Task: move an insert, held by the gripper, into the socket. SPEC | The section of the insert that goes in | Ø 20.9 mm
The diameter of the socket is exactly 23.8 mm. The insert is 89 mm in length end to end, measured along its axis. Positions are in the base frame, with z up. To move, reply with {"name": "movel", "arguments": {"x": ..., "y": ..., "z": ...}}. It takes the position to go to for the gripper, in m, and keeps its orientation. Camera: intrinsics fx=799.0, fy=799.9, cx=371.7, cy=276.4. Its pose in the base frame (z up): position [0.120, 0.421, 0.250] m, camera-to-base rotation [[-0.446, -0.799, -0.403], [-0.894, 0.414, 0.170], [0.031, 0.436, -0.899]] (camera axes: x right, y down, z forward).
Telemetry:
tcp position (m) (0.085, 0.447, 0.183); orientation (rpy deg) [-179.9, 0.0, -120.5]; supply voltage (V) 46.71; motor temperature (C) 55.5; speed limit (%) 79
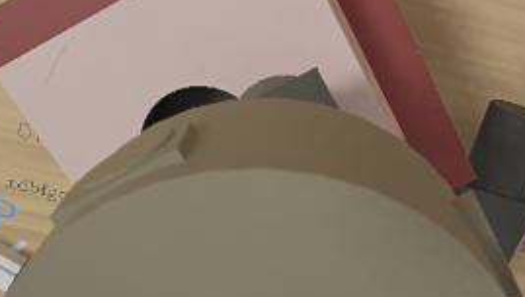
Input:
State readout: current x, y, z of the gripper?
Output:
(0.085, 0.447, 0.183)

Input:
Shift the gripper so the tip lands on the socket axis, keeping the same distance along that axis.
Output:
{"name": "movel", "arguments": {"x": 0.088, "y": 0.463, "z": 0.183}}
